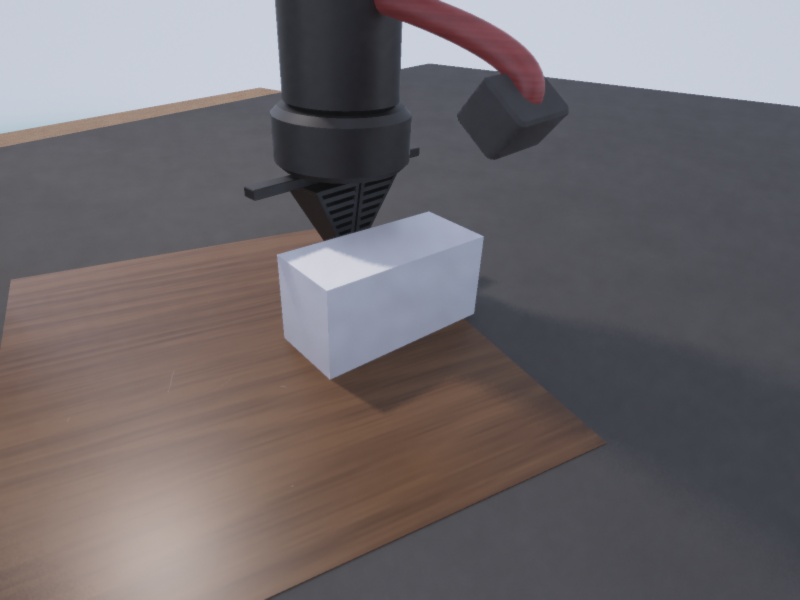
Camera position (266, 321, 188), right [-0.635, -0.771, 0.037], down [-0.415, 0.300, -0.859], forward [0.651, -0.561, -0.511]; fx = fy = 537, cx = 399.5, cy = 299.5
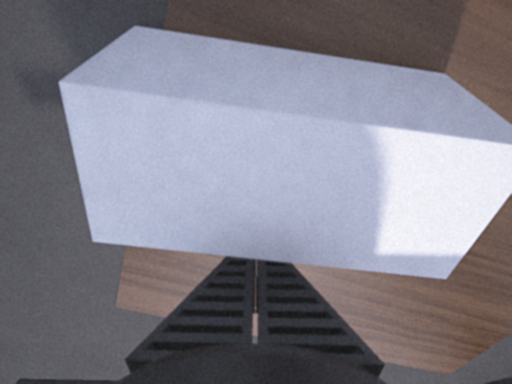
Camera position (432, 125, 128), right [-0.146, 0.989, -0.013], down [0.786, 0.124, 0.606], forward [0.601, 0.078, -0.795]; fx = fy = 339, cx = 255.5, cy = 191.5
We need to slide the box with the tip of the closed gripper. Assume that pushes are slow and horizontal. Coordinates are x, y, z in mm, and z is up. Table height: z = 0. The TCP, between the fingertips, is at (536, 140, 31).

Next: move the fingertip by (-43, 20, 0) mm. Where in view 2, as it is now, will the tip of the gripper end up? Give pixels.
(333, 173)

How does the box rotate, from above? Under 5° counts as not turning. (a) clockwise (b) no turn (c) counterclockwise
c
